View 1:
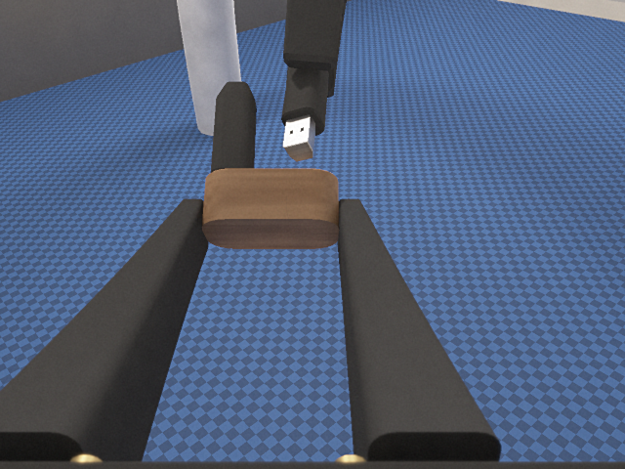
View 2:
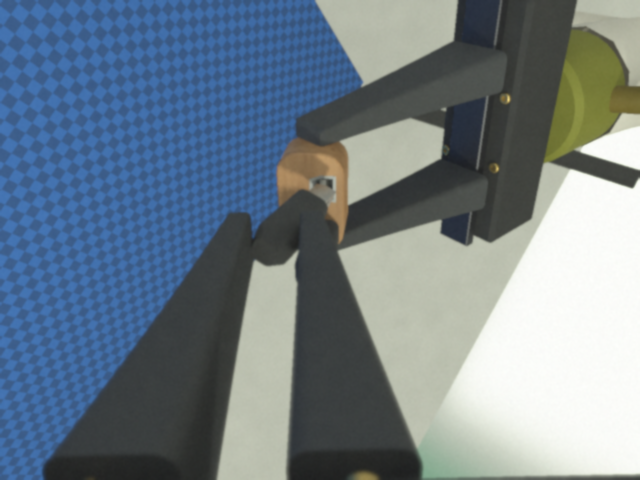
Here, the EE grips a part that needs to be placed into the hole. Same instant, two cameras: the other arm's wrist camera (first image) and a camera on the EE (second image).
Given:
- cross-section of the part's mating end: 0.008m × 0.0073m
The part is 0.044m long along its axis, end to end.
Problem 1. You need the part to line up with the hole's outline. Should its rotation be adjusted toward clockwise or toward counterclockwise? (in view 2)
It should be adjusted toward counterclockwise.

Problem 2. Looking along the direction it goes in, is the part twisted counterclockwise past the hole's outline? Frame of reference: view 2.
No.

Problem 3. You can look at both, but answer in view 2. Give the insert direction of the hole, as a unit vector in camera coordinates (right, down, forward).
[0.14, -0.52, 0.84]

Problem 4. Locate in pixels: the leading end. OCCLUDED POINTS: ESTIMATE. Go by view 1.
x=299, y=152

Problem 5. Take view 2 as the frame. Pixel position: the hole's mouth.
x=322, y=188

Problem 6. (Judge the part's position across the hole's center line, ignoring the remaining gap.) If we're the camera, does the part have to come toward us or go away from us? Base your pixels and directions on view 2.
away from us

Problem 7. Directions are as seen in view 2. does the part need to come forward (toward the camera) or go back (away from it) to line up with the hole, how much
back, 2.1 mm

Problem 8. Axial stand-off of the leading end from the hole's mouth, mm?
8.5 mm

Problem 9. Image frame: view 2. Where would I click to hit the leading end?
x=323, y=195

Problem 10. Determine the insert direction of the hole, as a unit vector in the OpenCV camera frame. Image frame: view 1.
[0.00, 0.93, -0.36]

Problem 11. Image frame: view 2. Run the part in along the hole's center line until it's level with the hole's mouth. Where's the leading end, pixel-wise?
x=326, y=184

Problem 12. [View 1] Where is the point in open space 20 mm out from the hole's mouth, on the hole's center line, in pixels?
x=294, y=122

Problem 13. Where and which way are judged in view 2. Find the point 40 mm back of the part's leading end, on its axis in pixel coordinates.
x=270, y=245

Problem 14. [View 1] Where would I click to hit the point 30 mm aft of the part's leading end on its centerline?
x=307, y=87

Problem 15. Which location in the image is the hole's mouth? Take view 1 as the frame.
x=293, y=179

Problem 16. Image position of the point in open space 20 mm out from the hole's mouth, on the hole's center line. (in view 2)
x=314, y=215

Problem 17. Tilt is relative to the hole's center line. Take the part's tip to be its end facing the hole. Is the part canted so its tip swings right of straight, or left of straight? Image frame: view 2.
Right

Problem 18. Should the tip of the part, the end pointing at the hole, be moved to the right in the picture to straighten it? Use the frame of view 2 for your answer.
No

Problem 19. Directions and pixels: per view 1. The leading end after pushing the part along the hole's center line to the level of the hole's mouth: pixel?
x=299, y=177
